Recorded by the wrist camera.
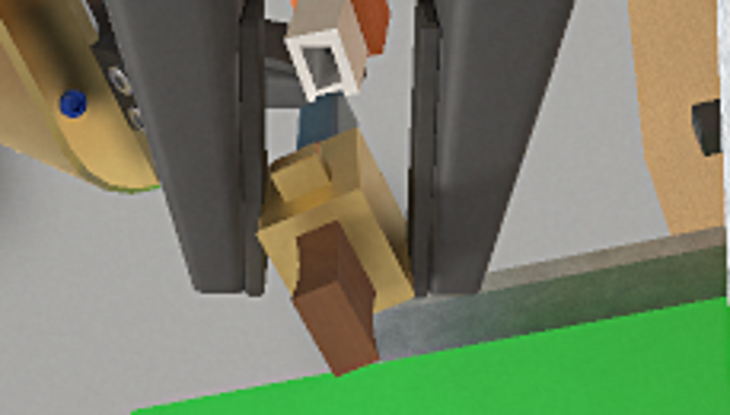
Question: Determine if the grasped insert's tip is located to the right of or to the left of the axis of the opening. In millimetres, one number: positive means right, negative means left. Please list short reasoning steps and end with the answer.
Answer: Leading end at x=338, y=111, opening at x=322, y=66
Gap along the axis ≈ 6.4 mm
Pushed straight in, it lands at x=344, y=82
Its miss has a component of 25.7 px right
Scale that way ≈ 7.85 px/mm
Offset = 25.7 / 7.85 = 3.3 mm
Answer: 3.3

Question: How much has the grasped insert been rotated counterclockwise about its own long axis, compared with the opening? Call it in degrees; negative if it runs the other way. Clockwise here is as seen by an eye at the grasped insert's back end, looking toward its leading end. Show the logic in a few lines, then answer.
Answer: Across its leading end, its midline runs from x=325, y=116 to x=350, y=105
Matched to the opening, that would run from x=325, y=114 to x=351, y=107
So it's rolled about 9° counterclockwise
Answer: 9

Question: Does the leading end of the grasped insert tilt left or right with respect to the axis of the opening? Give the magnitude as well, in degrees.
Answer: left, 4 degrees

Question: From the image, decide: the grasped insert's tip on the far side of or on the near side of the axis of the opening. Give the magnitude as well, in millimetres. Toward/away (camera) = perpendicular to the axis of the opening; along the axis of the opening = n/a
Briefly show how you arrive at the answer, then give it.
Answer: Leading end at x=338, y=111, opening at x=322, y=66
Gap along the axis ≈ 6.4 mm
Pushed straight in, it lands at x=344, y=82
Its miss has a component of 10.1 px to the far side
Scale that way ≈ 6.57 px/mm
Offset = 10.1 / 6.57 = 1.5 mm
Answer: far side, 1.5 mm

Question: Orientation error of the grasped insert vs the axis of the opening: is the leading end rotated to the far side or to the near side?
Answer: far side

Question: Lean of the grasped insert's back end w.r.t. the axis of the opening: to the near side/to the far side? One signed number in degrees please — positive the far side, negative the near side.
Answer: -14

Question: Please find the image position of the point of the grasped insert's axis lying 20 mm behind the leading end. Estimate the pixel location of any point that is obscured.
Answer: x=337, y=180

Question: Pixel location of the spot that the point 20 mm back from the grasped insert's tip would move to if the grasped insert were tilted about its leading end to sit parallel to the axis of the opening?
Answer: x=313, y=214
